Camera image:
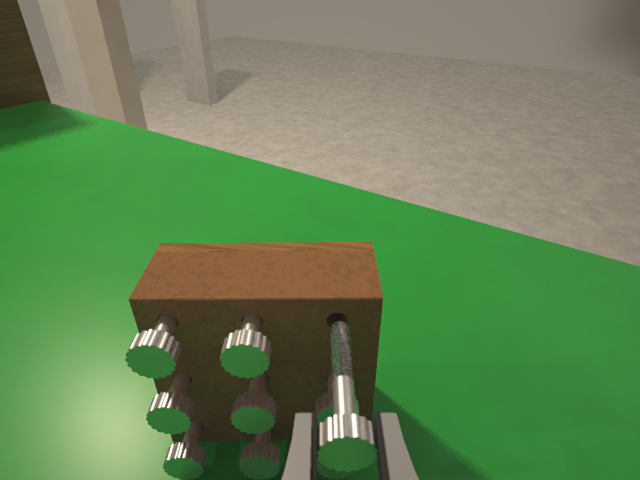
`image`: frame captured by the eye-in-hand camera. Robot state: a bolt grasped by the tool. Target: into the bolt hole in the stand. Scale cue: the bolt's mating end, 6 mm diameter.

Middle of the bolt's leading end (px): (339, 327)

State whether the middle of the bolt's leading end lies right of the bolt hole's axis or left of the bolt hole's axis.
Right
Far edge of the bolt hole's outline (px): (337, 328)

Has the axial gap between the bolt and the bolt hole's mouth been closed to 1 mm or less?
No

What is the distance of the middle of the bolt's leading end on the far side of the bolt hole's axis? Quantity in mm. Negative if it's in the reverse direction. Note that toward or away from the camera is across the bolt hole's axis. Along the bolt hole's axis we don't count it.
0.1
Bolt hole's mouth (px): (336, 320)

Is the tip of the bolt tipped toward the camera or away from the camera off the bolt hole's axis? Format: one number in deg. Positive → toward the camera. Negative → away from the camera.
0
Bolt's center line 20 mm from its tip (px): (342, 378)
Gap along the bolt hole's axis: 3.2 mm
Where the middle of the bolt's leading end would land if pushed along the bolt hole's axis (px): (339, 320)
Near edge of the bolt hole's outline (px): (336, 312)
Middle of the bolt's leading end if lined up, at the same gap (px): (337, 327)
